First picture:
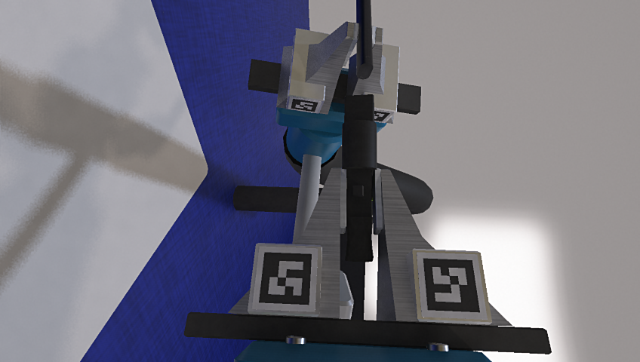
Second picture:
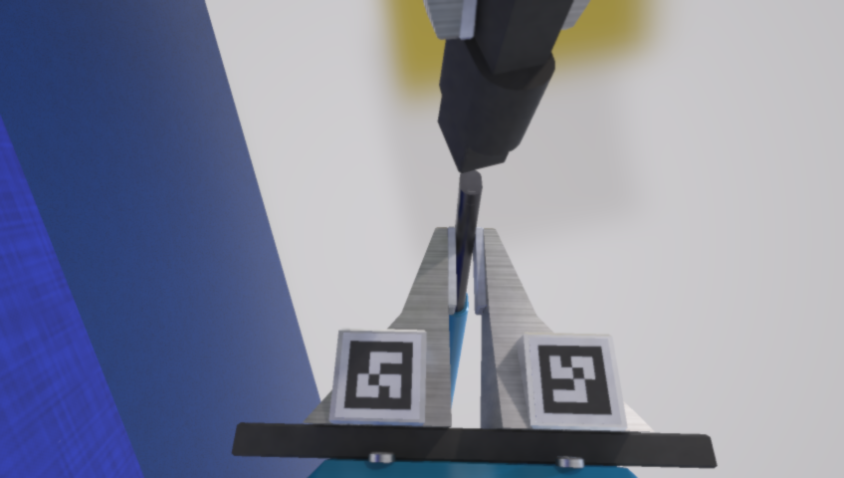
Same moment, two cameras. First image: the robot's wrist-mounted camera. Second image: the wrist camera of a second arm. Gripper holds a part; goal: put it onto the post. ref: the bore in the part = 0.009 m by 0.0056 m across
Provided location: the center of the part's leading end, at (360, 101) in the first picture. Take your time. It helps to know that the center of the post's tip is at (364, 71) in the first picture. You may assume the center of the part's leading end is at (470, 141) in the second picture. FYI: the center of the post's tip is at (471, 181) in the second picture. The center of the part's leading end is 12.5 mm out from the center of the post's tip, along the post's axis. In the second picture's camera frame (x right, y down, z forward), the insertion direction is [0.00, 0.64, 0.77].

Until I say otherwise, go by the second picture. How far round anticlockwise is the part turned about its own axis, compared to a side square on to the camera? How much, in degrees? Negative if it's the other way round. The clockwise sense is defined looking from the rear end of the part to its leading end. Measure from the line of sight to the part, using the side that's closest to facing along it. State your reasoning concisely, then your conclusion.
Across its leading end, its midline runs from (447, 146) to (493, 135)
Square to the camera, that would run from (446, 134) to (494, 148)
So it's rolled about 34° anticlockwise
Final answer: 34
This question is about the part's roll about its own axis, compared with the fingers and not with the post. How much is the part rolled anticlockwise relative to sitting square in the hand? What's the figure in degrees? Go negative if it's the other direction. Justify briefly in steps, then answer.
Across its leading end, its midline runs from (447, 146) to (493, 135)
Square in the fingers, that would run from (446, 143) to (494, 138)
So it's rolled about 9° anticlockwise
Final answer: 9
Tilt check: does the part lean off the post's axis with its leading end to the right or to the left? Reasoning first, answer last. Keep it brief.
Leading end at (470, 141)
20 mm back along its center line: (493, 62)
If it were straight, that would be at (481, 40)
The difference has a component of 13.9 px to the right
At about 6.36 px/mm, that's 13.9 / 6.36 = 2.2 mm
Its rear end leans asin(2.2 / 20) = 6° that way, so its leading end points to the left
Final answer: left
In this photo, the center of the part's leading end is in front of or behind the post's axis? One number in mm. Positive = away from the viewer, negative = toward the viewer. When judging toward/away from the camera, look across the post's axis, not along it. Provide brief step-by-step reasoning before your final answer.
The second picture: leading end at (470, 141), post at (471, 181)
The first picture: leading end at (360, 101), post at (364, 71)
Let g be the gap along the axis, d the offset away from the second picture's camera, and s the offset to the right in the second picture
s ≈ -1.1 mm
In the second picture it looks 7.8 mm out along the axis: 0.74 g + 0.67 d + 0.01 s = 7.8
In the first picture it looks 10.1 mm out along the axis: 0.73 g - 0.62 d + 0.29 s = 10.1
Solving: g = 12.5 mm, d = -2.1 mm
Final answer: -2.1
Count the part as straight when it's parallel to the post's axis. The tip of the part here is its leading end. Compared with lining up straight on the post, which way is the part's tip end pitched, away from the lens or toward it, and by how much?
Away from the lens, 16°
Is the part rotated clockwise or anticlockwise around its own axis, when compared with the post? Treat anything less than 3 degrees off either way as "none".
anticlockwise
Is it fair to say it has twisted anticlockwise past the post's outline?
Yes
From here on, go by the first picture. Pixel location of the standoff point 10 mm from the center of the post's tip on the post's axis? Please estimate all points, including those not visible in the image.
(365, 93)
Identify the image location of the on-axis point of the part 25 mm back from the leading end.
(360, 171)
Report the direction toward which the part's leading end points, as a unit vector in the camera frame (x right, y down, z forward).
[0.02, -0.99, 0.13]
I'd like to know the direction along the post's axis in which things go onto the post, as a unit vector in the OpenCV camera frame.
[0.04, -0.91, 0.41]
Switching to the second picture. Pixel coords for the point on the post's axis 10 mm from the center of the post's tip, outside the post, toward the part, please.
(475, 145)
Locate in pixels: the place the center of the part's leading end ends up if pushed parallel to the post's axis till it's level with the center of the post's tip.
(465, 187)
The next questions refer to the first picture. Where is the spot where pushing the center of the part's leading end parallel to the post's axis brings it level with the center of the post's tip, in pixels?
(359, 74)
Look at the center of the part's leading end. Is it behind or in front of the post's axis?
behind
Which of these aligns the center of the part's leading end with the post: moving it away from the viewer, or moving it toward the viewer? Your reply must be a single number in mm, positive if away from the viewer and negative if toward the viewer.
-1.5
